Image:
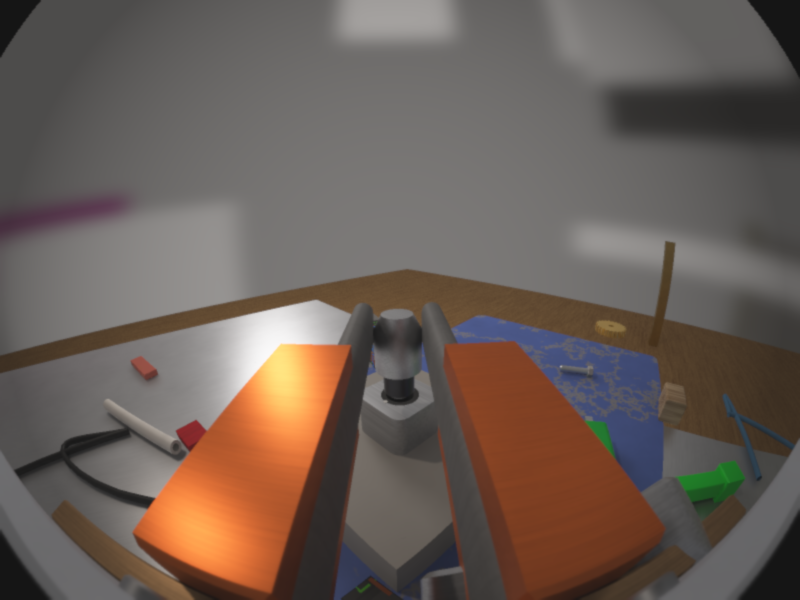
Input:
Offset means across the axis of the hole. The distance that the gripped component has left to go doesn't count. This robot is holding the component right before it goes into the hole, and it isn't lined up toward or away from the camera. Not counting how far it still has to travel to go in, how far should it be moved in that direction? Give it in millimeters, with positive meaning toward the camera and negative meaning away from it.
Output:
-12 mm
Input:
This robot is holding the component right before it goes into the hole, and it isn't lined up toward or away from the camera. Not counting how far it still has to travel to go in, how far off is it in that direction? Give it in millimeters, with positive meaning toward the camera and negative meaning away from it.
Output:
+12 mm
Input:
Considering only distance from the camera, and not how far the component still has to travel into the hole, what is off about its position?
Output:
It is too close to the camera
